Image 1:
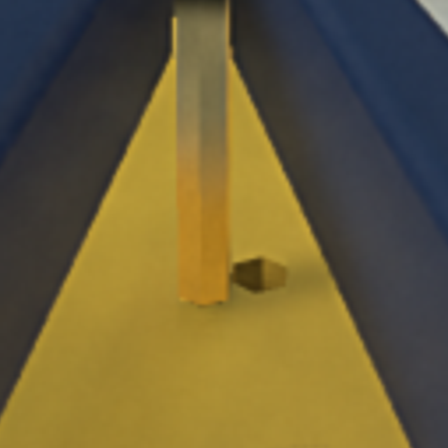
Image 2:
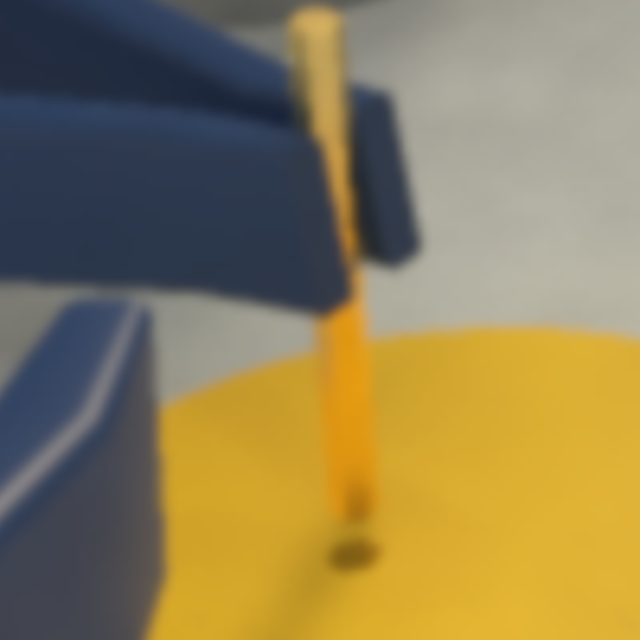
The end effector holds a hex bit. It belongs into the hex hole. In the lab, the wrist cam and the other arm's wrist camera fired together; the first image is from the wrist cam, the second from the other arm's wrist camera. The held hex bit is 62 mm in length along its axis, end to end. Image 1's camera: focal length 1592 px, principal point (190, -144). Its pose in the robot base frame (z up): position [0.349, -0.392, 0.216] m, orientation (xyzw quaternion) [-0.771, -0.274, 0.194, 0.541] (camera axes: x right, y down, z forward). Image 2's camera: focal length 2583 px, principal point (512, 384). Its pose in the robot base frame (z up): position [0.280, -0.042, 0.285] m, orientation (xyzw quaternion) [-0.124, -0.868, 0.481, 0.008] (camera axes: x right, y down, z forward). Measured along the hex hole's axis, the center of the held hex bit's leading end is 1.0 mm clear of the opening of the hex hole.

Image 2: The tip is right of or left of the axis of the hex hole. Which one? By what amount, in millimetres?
right, 1.0 mm
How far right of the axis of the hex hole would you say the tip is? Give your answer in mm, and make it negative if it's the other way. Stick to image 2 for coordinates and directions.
1.0
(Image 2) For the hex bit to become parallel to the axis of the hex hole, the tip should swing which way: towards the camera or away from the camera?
towards
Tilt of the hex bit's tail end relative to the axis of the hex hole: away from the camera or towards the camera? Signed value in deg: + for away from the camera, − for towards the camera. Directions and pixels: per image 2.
-4
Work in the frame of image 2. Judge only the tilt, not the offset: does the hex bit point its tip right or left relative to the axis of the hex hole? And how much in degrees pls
left, 4°
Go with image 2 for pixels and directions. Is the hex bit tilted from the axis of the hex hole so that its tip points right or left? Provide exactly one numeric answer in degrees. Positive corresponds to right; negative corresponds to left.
-4
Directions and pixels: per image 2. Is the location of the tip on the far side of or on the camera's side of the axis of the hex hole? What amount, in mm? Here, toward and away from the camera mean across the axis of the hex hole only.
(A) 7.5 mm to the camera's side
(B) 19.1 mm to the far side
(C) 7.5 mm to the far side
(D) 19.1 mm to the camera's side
C
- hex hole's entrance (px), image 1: (259, 274)
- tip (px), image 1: (204, 293)
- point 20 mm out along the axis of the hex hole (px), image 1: (261, 109)
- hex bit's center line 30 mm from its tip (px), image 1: (202, 22)
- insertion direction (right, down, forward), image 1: [0.00, 0.94, 0.34]
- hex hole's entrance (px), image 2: (354, 555)
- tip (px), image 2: (355, 509)
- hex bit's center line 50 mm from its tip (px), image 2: (324, 127)
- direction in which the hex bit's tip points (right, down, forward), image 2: [0.03, 0.81, 0.58]
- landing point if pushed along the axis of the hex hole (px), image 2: (356, 516)
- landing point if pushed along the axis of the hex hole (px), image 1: (204, 301)
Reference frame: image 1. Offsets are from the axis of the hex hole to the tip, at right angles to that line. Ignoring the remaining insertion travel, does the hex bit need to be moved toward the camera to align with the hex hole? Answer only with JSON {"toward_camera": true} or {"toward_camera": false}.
{"toward_camera": false}
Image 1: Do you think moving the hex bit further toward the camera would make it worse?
Yes
